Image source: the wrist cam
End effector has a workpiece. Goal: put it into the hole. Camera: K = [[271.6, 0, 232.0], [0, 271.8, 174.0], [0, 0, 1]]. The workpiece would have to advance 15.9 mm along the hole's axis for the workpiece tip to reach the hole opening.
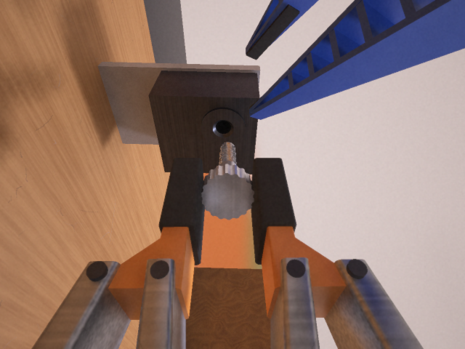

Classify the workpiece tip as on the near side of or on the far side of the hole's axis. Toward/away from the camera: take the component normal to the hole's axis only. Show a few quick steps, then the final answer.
Leading end at (227, 148), hole at (223, 128)
Gap along the axis ≈ 15.9 mm
Pushed straight in, it lands at (228, 131)
Its miss has a component of 2.2 px to the far side
Scale that way ≈ 1.49 px/mm
Offset = 2.2 / 1.49 = 1.5 mm
=> Far side
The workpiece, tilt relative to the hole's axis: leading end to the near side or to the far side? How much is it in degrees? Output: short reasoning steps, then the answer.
Leading end at (227, 148)
30 mm back along its center line: (227, 173)
If it were straight, that would be at (225, 191)
The difference has a component of 15.2 px to the near side
At about 1.64 px/mm, that's 15.2 / 1.64 = 9.3 mm
Its tail end leans asin(9.3 / 30) = 18° that way, so its leading end points to the far side
=> Far side, 18°
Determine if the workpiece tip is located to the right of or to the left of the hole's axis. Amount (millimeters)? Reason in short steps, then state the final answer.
Leading end at (227, 148), hole at (223, 128)
Gap along the axis ≈ 15.9 mm
Pushed straight in, it lands at (228, 131)
Its miss has a component of 5.6 px right
Scale that way ≈ 1.78 px/mm
Offset = 5.6 / 1.78 = 3.1 mm
=> Right, 3.1 mm
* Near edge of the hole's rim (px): (223, 122)
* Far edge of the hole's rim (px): (222, 135)
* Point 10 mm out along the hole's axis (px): (222, 139)
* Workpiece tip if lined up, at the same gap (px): (221, 146)
